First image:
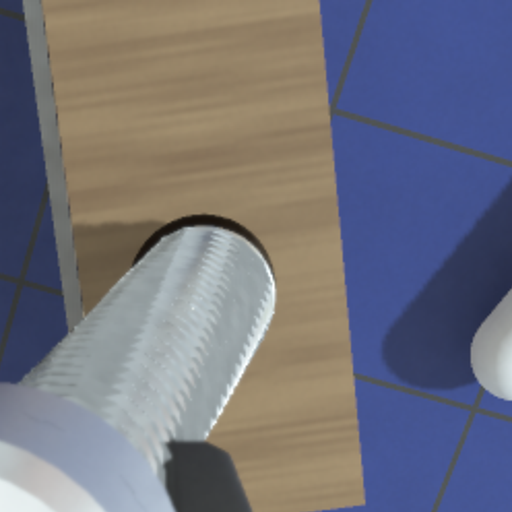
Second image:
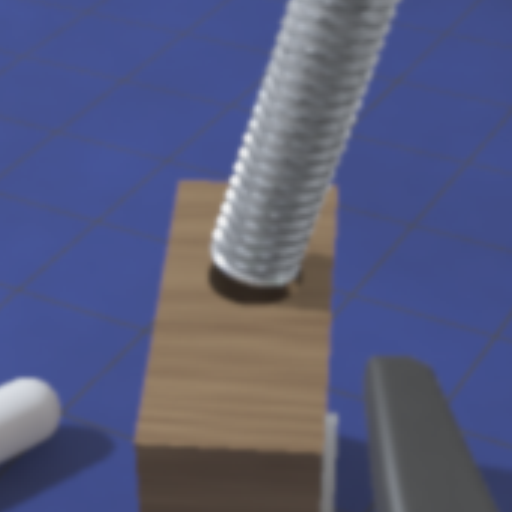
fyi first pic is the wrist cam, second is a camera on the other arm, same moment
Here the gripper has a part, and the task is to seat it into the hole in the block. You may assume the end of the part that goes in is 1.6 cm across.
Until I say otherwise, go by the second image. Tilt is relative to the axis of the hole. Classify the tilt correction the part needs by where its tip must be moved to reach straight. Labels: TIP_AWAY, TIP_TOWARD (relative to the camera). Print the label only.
TIP_AWAY
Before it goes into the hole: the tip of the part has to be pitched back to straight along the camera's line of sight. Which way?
Away from the lens
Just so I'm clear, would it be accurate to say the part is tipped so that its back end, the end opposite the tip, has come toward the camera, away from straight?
No
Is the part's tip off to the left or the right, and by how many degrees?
The left, 15°
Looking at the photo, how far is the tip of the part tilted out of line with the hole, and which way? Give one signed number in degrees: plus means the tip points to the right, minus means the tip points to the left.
-15°
